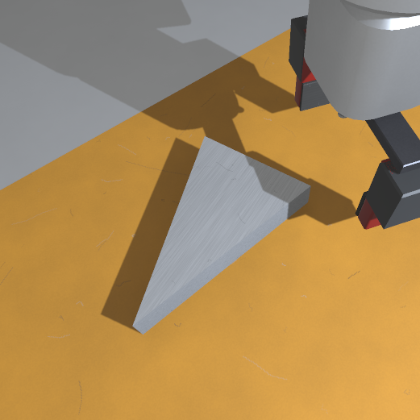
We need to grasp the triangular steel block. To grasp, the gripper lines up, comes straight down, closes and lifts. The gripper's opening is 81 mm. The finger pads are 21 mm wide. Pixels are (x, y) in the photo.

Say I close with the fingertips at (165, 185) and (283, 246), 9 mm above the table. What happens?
It's held firmly, and lifts cleanly.
